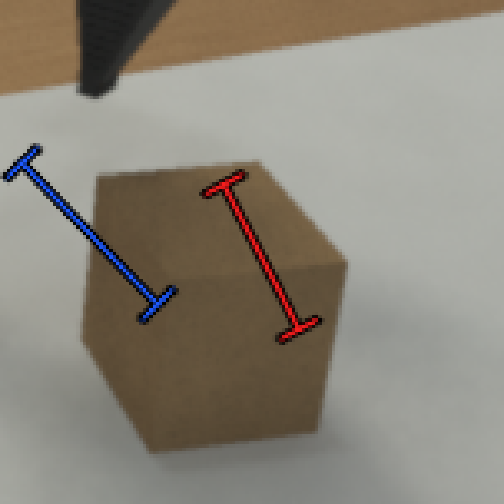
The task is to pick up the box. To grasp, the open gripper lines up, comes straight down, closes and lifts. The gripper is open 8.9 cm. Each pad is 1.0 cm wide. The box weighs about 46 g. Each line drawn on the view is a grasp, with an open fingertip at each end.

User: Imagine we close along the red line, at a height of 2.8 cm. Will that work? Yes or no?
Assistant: No
